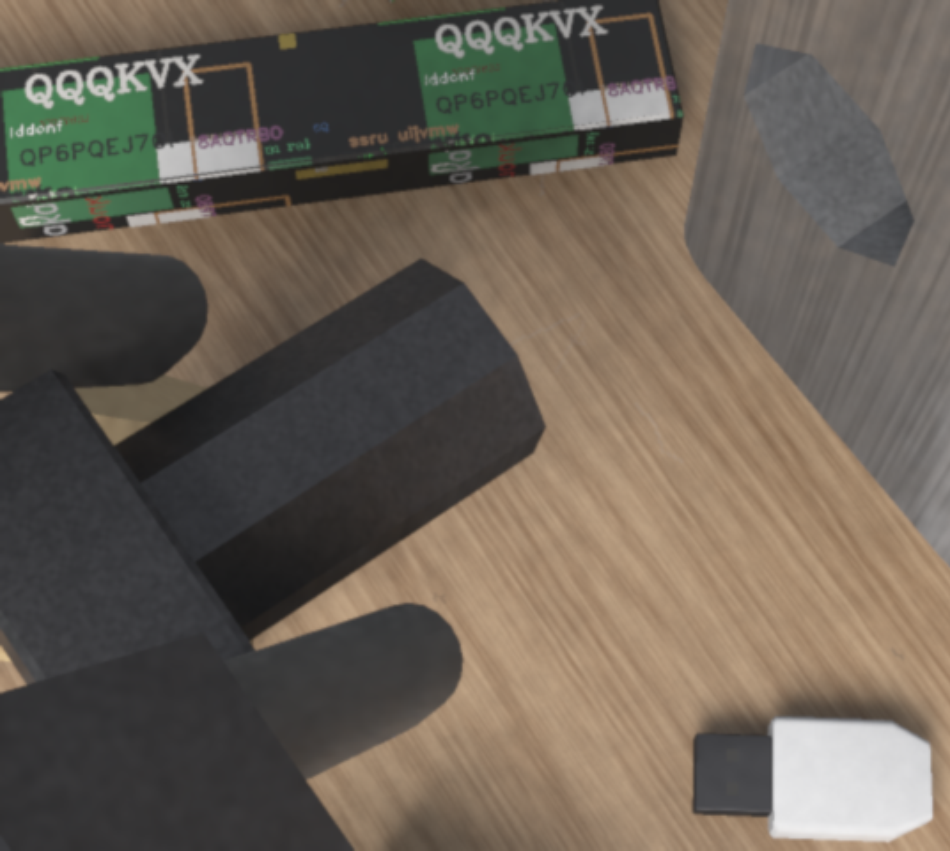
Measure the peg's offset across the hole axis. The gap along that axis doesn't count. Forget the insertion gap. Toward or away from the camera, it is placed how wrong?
Too far away from the camera
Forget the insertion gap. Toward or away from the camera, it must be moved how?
Toward the camera
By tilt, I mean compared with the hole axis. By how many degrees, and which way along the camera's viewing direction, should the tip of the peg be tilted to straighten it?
4° toward the camera
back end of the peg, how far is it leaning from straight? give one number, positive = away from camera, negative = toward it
-4°
